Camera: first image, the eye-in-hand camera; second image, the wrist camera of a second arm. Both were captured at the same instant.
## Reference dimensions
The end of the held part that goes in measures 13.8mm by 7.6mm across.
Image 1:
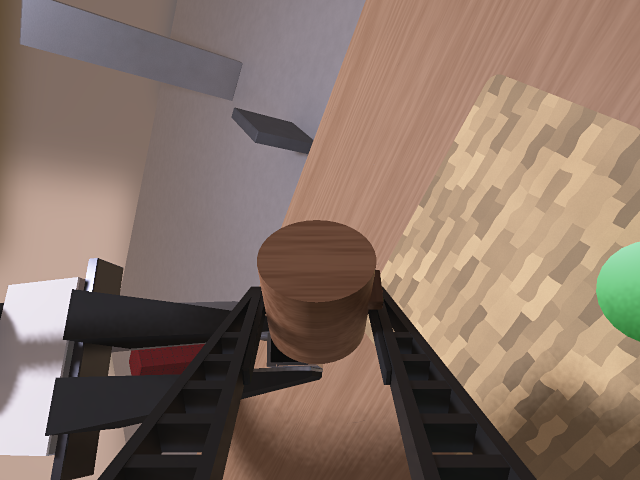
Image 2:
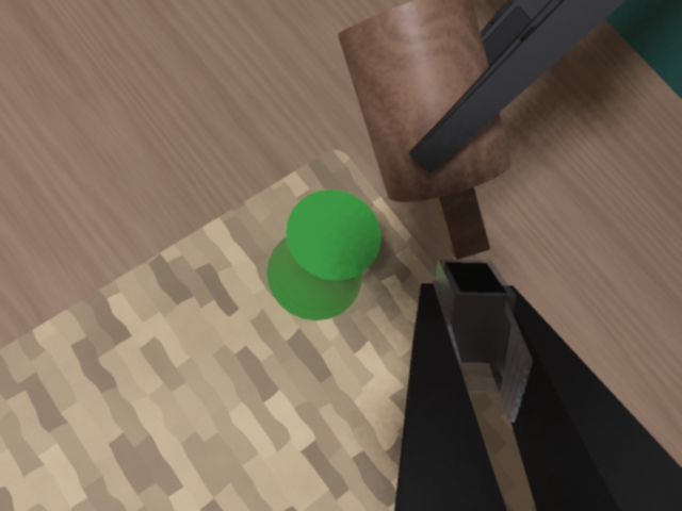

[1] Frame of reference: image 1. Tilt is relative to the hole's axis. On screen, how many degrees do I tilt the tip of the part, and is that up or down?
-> 20.3°, up

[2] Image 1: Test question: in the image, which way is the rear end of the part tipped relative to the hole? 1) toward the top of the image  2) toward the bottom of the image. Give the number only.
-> 1

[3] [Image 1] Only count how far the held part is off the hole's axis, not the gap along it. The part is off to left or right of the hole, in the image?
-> Right

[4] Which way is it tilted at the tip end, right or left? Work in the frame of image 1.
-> left

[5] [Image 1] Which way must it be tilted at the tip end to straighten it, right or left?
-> right
